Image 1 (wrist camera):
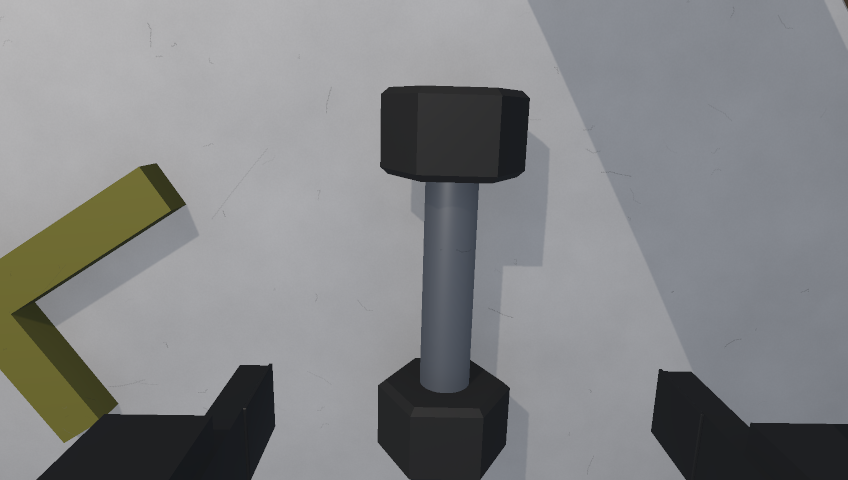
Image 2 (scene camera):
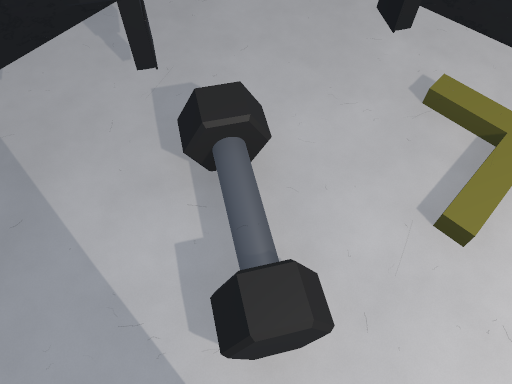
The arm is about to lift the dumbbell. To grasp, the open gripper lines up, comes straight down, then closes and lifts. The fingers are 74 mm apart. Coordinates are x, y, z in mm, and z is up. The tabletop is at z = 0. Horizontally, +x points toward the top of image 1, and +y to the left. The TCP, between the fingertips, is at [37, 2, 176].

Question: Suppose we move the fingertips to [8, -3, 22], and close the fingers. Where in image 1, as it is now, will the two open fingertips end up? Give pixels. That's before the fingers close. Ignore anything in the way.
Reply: [372, 289] and [526, 291]

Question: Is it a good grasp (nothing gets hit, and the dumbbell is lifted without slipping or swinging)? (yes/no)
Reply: yes

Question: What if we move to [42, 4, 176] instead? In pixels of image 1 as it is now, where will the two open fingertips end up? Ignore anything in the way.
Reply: [264, 374] and [649, 379]
